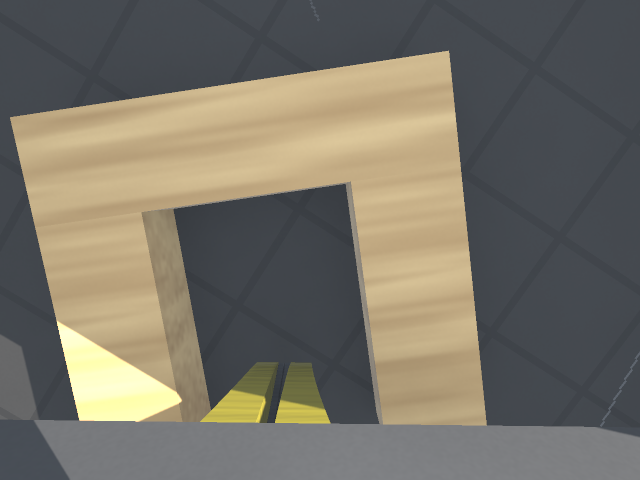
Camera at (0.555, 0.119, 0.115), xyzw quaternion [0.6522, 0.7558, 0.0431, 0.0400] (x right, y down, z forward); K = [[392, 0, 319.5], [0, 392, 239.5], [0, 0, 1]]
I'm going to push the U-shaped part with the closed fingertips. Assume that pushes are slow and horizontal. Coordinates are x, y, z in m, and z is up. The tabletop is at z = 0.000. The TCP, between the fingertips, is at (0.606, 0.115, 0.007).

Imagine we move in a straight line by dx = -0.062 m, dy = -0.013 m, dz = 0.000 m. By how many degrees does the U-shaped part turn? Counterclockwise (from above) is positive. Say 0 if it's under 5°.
0

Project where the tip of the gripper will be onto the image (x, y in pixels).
(266, 142)
